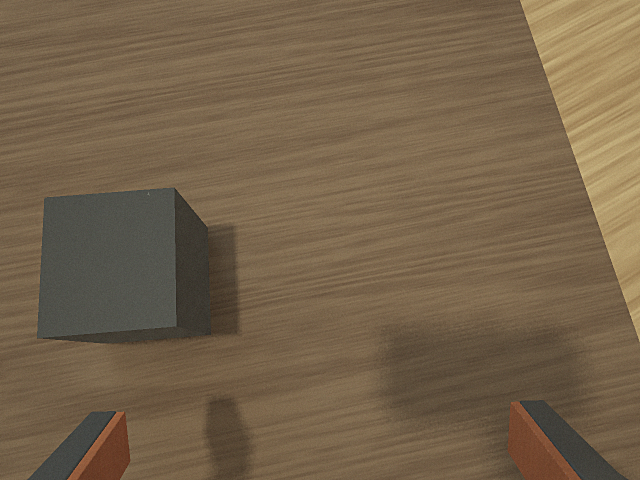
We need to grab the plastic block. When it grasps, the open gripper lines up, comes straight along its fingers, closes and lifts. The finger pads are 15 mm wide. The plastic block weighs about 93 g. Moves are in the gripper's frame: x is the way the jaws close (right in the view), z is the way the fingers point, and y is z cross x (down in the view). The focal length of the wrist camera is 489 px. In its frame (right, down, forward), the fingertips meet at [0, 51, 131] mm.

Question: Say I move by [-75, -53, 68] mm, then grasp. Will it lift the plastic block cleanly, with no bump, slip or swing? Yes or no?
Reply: Yes

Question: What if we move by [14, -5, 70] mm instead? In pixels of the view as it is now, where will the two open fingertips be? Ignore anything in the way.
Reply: [225, 323] and [475, 317]

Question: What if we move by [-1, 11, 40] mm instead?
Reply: [169, 396] and [458, 389]
